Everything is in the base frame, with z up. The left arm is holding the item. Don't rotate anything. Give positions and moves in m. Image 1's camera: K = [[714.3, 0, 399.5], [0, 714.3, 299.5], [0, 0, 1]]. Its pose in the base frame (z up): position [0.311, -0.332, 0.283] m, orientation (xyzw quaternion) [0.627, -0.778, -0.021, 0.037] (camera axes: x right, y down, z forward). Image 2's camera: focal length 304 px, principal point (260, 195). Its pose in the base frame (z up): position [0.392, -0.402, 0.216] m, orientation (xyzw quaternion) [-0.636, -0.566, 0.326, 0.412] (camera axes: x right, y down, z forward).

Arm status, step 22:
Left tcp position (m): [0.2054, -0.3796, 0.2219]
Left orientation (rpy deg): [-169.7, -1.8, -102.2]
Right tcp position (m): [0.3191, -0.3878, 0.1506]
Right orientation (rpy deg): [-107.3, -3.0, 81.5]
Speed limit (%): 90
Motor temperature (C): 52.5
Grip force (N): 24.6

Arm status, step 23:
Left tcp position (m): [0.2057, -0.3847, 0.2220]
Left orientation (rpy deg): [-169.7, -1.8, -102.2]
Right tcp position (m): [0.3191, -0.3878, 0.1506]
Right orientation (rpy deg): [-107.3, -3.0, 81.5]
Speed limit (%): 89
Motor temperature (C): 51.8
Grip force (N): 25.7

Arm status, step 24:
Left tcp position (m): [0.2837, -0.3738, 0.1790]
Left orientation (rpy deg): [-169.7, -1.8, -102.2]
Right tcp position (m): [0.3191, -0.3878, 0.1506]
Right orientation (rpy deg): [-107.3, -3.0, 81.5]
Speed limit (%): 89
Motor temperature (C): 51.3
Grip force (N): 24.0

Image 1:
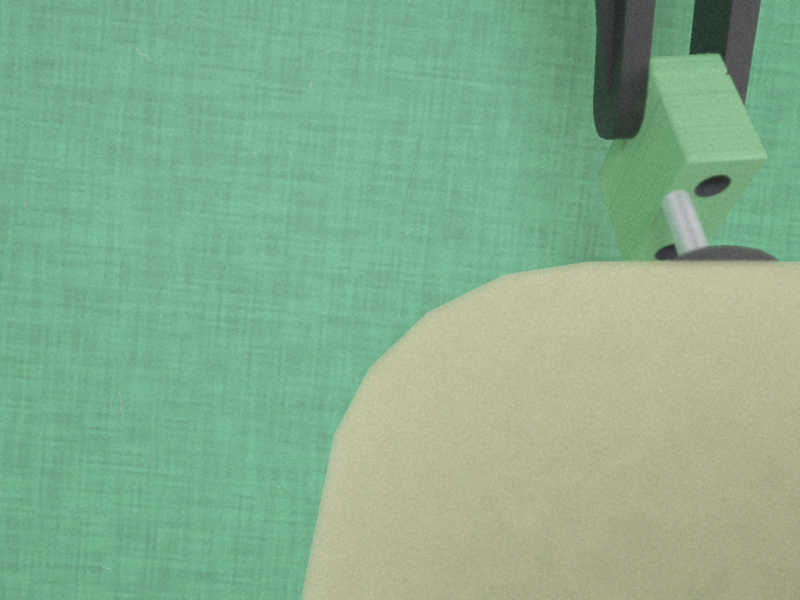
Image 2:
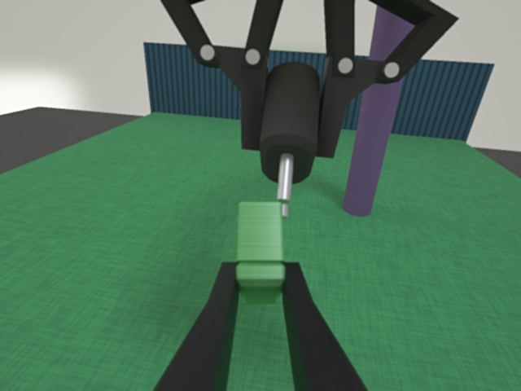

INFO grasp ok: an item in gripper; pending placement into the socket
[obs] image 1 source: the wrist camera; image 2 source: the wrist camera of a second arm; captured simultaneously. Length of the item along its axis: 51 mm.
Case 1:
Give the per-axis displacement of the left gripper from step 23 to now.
[0.0780, 0.0109, -0.0430]
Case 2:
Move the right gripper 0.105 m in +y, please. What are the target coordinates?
[0.3191, -0.2828, 0.1506]
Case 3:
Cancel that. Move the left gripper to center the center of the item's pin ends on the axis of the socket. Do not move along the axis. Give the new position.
[0.2820, -0.3813, 0.1778]
